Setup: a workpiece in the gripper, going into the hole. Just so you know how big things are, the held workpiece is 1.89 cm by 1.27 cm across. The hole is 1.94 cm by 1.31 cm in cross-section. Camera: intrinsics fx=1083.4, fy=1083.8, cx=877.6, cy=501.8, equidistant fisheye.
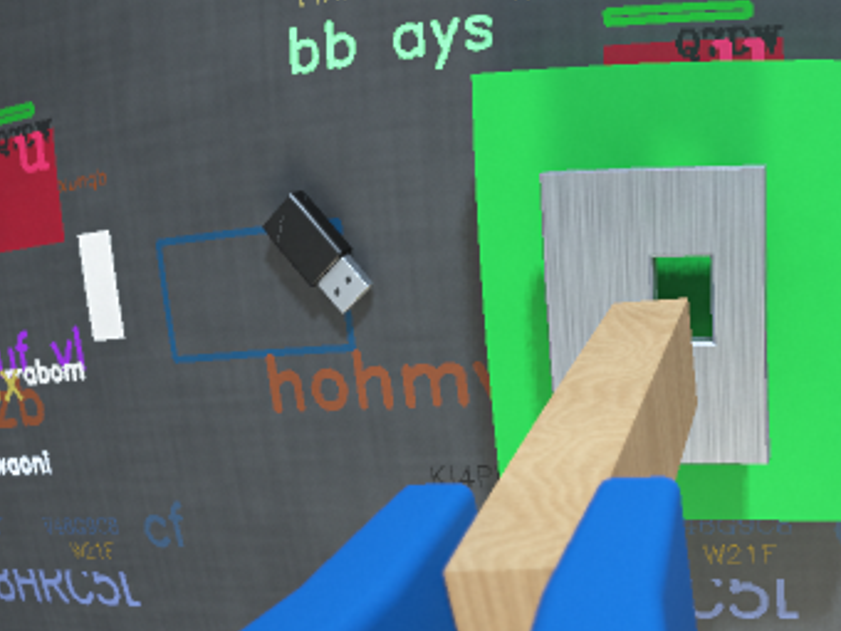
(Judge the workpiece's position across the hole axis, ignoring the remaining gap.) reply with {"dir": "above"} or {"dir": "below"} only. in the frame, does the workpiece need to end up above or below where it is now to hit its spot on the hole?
{"dir": "below"}

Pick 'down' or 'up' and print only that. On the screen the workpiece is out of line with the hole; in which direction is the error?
up

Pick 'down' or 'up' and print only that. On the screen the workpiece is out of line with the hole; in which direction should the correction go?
down

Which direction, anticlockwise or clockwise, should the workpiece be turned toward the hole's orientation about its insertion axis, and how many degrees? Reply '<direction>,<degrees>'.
clockwise,3

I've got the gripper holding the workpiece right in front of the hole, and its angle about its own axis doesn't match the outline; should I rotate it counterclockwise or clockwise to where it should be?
Rotate it 3° clockwise.

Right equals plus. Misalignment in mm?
5 mm

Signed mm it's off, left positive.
-5 mm

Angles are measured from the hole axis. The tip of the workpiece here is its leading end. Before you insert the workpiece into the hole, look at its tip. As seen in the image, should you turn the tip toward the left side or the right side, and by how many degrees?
The right side, 2 degrees

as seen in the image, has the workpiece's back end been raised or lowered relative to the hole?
it's been lowered.
